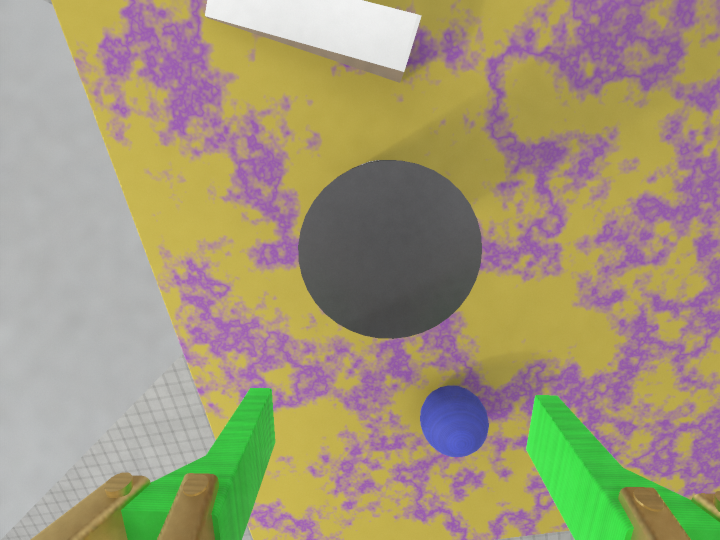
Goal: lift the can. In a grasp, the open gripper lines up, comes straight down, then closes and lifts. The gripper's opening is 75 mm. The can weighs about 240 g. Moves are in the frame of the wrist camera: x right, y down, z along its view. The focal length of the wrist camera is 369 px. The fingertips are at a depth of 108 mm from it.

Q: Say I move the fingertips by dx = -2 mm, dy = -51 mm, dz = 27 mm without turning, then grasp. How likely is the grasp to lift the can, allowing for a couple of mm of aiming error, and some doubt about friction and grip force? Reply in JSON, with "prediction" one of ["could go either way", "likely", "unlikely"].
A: {"prediction": "likely"}
